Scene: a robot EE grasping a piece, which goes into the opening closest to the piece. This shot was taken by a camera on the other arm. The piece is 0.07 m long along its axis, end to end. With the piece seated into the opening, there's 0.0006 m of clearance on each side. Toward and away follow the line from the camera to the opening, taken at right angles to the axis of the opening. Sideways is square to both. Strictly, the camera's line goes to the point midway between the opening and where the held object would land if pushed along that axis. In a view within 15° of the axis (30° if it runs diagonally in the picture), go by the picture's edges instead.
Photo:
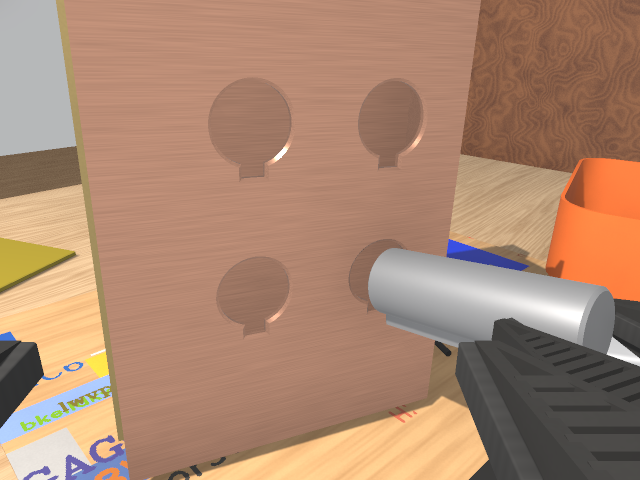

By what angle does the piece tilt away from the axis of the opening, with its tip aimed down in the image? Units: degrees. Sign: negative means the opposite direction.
+19
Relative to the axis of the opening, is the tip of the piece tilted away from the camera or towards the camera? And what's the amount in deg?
8° towards
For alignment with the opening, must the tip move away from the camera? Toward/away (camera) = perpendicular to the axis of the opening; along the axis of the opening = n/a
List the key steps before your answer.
Tip at (388, 280), opening at (380, 272)
Gap along the axis ≈ 7.9 mm
Pushed straight in, it lands at (377, 271)
Its miss has a component of 3.5 px towards the camera
Scale that way ≈ 2.11 px/mm
Offset = 3.5 / 2.11 = 1.7 mm
Answer: Yes
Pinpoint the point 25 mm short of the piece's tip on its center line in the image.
(449, 295)
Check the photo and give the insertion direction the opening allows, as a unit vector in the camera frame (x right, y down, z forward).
[-0.40, -0.35, 0.85]
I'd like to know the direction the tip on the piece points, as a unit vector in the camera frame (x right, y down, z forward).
[-0.67, -0.13, 0.73]
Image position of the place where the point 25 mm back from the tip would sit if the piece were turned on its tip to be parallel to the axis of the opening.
(429, 313)
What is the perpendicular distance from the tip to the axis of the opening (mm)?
1.7
